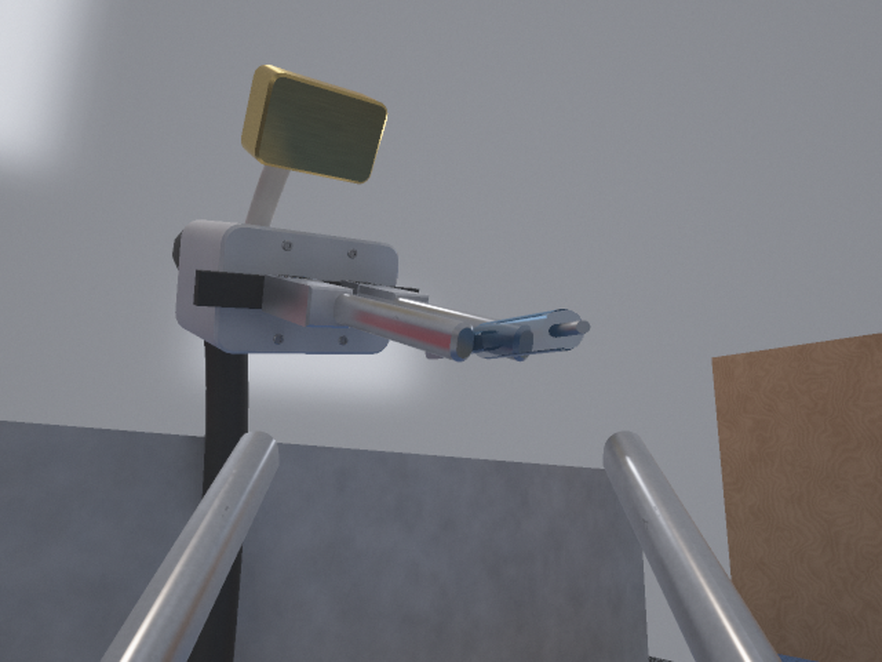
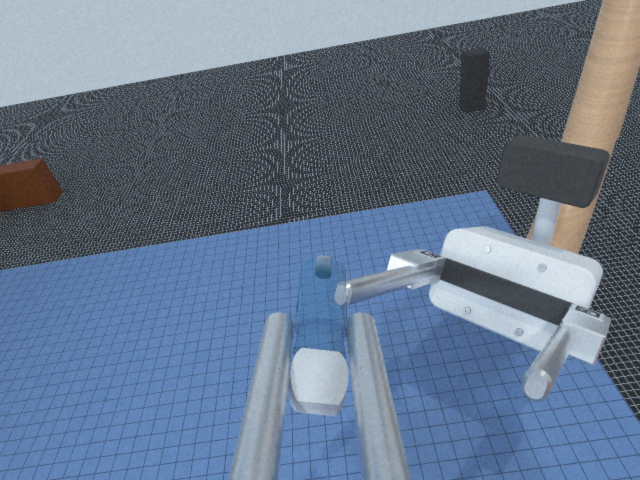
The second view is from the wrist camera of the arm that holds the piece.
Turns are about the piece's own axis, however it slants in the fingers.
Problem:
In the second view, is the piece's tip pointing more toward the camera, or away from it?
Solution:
away
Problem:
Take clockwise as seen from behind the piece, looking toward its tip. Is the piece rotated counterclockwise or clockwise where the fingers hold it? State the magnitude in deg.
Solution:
clockwise, 7°
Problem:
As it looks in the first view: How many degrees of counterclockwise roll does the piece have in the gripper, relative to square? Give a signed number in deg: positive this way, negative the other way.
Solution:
7
